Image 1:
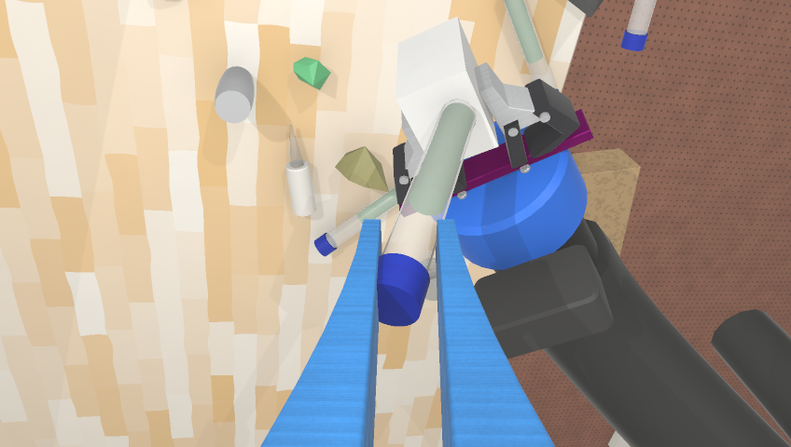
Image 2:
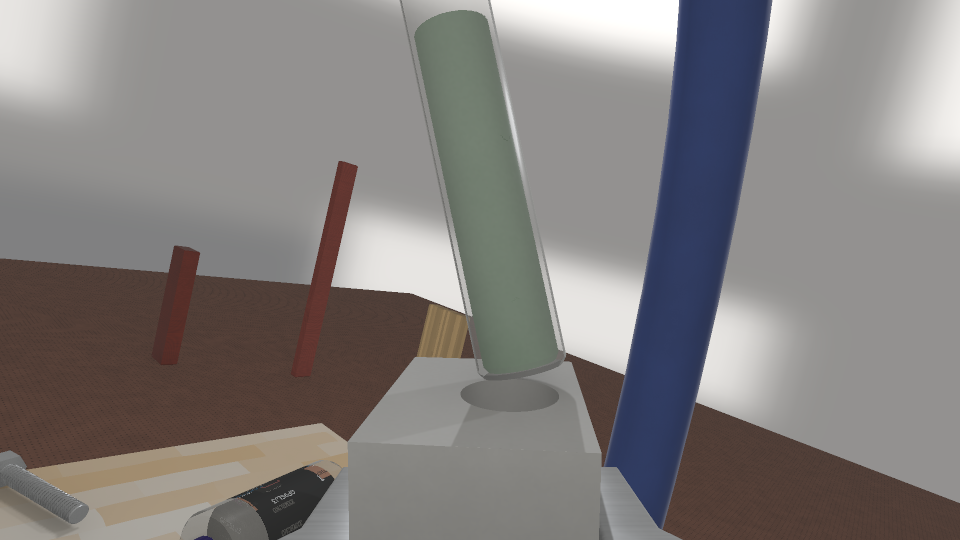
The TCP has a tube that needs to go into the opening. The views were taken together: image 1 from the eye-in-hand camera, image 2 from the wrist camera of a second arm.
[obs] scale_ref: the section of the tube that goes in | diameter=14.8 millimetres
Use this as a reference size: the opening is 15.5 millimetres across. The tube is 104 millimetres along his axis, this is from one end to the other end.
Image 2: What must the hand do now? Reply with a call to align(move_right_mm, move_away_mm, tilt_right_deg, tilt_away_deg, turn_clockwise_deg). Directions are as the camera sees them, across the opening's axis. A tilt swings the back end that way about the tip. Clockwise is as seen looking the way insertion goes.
align(-2.1, -4.3, 13, -6, 0)
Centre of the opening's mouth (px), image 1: (457, 120)
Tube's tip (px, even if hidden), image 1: (458, 114)
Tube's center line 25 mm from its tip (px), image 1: (446, 147)
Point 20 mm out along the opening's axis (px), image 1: (460, 147)
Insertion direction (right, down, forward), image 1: [0.02, -0.67, 0.74]
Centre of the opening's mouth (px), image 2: (509, 393)
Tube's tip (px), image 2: (522, 369)
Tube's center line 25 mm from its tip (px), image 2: (491, 221)
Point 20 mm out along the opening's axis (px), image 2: (511, 267)
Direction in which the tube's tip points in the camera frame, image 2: [0.21, 0.98, -0.03]
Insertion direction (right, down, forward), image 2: [-0.01, 1.00, 0.10]
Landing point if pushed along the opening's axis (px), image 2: (522, 385)
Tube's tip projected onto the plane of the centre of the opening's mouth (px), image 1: (458, 110)
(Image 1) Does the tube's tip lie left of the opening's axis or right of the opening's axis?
Right
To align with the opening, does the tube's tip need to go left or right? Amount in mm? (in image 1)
0.8 mm left
